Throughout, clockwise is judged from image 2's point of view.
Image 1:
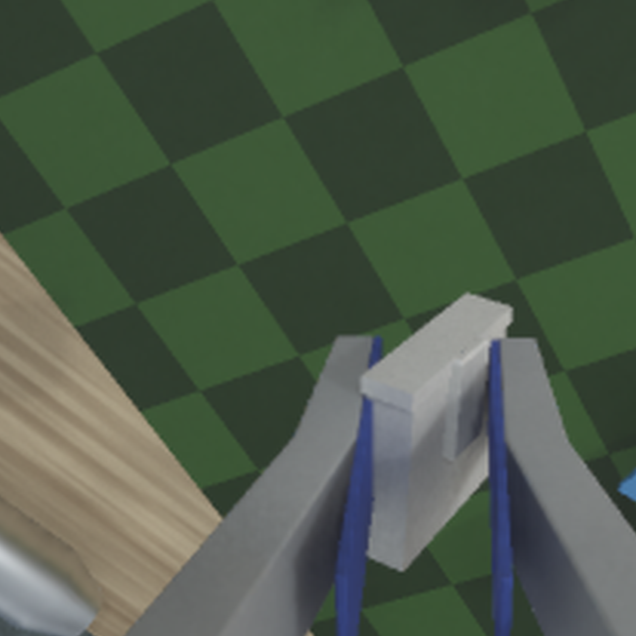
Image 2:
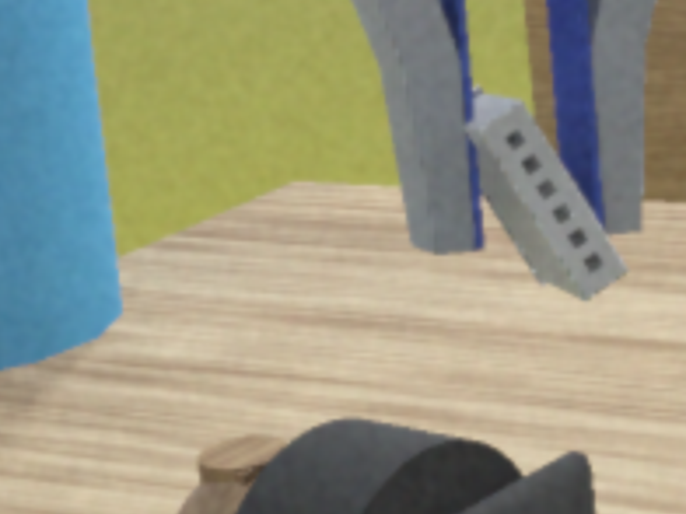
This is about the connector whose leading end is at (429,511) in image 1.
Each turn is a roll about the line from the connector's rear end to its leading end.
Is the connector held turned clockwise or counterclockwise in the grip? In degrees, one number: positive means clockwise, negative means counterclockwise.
-28
